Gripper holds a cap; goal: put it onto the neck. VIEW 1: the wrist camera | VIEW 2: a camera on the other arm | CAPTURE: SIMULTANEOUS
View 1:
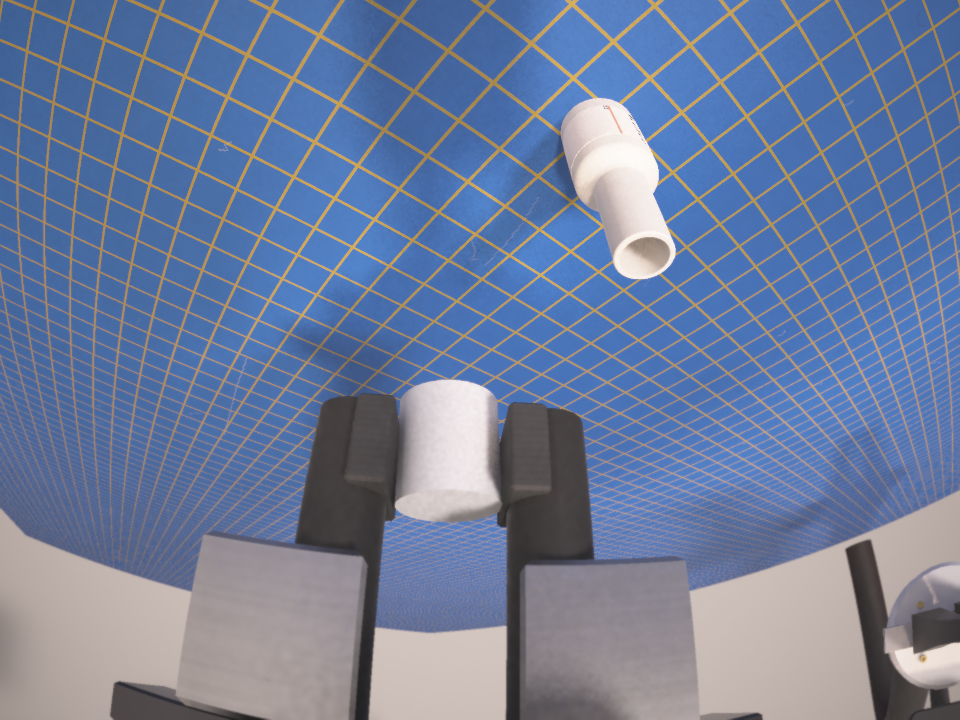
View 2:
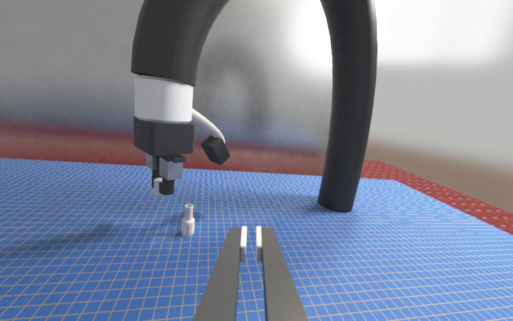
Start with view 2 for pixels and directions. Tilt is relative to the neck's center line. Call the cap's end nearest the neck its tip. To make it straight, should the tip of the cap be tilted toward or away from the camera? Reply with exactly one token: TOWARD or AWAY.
TOWARD

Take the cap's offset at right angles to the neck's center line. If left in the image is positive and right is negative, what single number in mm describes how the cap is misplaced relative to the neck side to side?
+36 mm

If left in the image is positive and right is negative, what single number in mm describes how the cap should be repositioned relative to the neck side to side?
-36 mm

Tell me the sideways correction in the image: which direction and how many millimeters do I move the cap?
Right, 36 mm

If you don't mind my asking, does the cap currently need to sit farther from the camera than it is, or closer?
closer
